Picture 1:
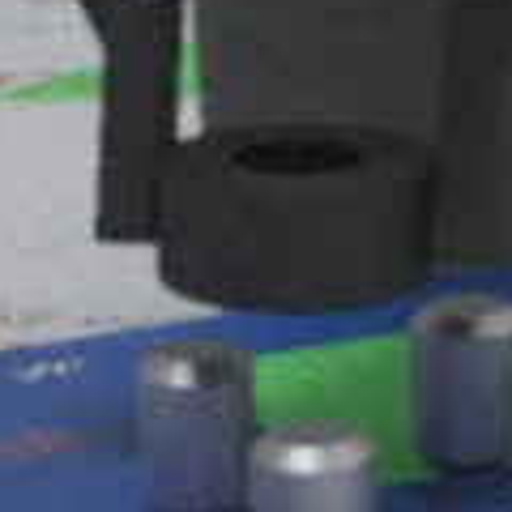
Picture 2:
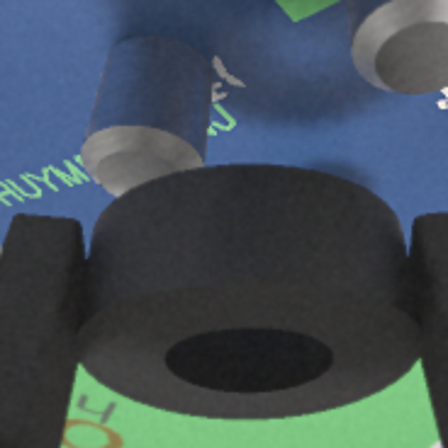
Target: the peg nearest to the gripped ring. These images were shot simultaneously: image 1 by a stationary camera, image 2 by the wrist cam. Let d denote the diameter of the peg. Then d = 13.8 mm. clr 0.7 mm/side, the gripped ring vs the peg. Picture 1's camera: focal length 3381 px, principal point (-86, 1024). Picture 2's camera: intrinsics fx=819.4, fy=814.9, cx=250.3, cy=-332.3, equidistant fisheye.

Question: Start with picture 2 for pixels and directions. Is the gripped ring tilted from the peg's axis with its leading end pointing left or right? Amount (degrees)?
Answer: 3 degrees left

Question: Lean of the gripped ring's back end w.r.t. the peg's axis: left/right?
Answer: Right

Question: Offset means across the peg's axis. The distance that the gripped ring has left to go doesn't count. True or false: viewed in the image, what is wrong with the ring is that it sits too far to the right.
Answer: True

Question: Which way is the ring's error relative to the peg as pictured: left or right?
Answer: Right
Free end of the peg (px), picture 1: (195, 350)
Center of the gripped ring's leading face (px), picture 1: (295, 275)
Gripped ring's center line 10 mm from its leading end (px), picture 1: (297, 187)
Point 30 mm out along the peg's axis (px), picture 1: (185, 87)
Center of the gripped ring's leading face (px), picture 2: (247, 253)
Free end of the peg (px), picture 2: (139, 178)
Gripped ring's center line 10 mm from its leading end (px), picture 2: (248, 334)
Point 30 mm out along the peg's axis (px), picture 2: (96, 418)
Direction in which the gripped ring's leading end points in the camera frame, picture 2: [-0.01, -0.26, 0.96]
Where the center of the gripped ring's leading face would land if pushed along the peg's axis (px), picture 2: (250, 187)
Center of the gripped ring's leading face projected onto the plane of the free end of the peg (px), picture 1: (297, 353)

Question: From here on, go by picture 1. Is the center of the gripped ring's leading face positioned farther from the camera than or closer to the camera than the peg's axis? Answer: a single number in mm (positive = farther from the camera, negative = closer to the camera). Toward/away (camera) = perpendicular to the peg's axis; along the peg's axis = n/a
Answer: -3
